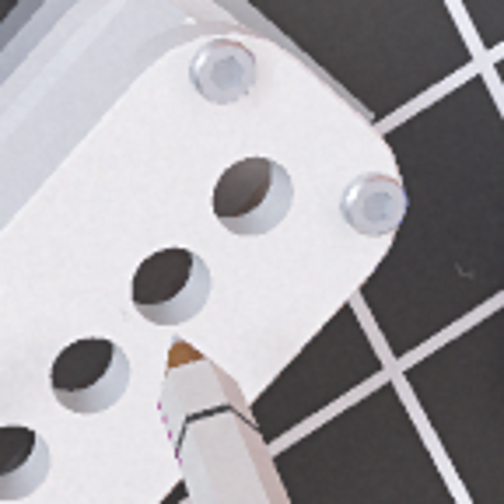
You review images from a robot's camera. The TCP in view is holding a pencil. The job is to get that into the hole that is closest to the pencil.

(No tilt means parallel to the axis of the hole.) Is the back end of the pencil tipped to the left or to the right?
left
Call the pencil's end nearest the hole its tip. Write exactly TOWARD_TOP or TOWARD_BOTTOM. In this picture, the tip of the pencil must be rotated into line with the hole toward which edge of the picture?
TOWARD_BOTTOM
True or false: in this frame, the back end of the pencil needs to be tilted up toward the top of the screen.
True
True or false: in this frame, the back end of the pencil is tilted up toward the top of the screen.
False
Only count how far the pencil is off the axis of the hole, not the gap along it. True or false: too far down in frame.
True
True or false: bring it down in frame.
False
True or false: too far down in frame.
True
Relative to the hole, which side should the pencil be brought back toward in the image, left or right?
Right
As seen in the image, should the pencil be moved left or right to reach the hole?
Right
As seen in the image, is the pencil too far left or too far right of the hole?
Too far left
